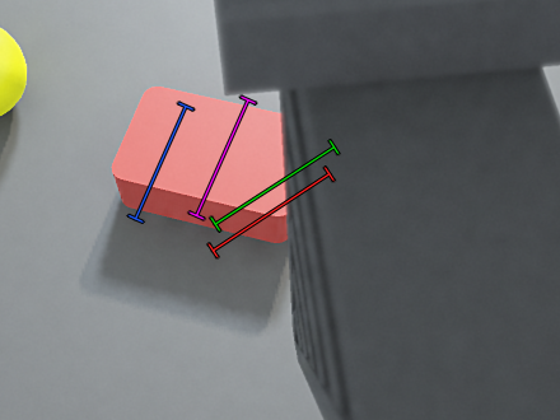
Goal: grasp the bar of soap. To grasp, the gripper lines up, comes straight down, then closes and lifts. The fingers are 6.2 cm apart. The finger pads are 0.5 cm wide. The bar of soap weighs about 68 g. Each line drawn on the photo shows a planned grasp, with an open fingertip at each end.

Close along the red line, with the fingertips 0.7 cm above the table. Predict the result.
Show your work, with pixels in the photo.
Open fingertips: (213, 250) and (329, 174)
Way in: clear.
The fingers overlap it by 1.5 cm from their tips.
They meet a corner or a slope.
That's too steep for friction to hold.
Answer: It slips out as the fingers close.
